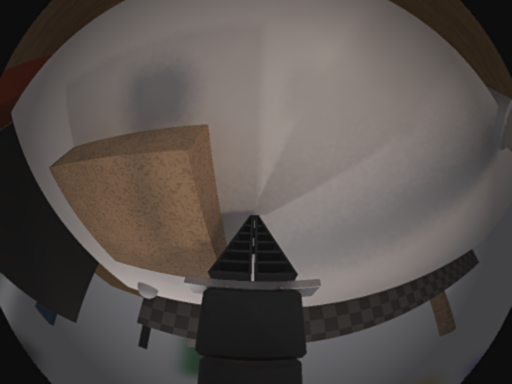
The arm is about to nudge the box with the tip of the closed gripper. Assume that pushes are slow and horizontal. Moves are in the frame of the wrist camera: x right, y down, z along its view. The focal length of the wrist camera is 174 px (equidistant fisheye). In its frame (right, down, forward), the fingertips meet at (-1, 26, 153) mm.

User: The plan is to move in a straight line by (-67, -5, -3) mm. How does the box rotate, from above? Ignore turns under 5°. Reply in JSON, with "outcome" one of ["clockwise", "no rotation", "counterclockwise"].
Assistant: {"outcome": "no rotation"}
